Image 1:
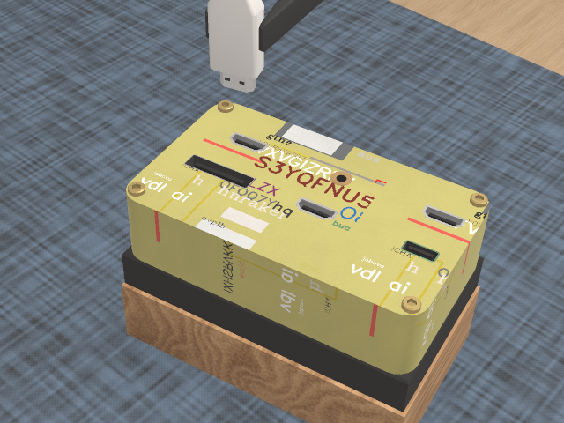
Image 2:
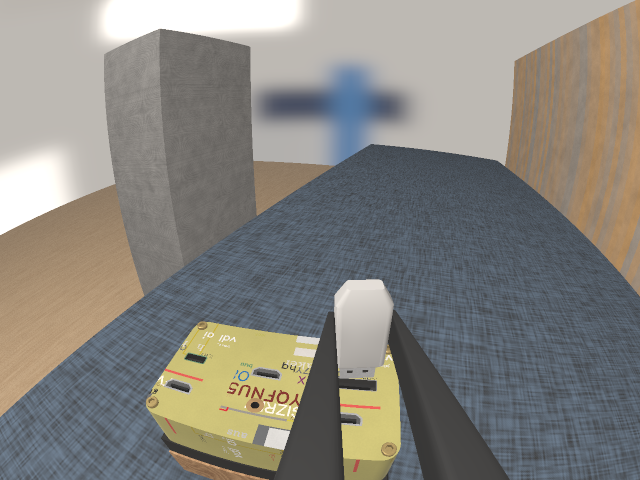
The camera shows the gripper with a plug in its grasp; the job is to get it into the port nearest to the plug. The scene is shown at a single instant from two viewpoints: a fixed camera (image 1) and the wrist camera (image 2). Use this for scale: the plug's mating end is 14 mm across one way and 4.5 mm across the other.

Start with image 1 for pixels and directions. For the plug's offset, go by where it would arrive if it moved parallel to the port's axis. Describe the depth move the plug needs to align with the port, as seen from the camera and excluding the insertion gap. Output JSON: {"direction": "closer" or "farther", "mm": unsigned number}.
{"direction": "farther", "mm": 2.5}

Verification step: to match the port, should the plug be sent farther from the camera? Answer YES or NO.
YES

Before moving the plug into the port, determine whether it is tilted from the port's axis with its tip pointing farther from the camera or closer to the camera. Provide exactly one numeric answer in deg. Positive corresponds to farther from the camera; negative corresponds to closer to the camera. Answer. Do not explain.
3

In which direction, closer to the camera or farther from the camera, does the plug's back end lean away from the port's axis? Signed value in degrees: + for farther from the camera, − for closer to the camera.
-3

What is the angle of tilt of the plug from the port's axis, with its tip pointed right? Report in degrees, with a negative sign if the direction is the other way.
1

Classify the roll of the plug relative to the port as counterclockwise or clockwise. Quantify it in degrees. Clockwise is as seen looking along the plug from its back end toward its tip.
8° counterclockwise

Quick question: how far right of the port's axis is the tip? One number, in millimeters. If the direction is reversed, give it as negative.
-4.3

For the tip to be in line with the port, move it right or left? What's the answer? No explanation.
right

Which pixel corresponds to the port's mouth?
(247, 142)

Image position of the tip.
(237, 86)

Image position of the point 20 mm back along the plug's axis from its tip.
(236, 44)

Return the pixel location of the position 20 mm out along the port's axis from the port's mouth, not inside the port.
(247, 103)

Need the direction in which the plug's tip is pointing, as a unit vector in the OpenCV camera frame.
[-0.02, 0.71, 0.70]

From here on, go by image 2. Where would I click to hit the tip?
(356, 374)

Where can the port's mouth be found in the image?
(344, 418)

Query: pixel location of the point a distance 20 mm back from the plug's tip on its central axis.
(360, 338)

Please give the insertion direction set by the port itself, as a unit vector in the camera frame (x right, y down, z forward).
[-0.01, 0.90, 0.43]

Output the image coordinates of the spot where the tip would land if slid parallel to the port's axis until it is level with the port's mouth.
(350, 411)

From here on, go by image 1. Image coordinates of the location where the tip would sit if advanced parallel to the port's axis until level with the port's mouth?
(237, 146)
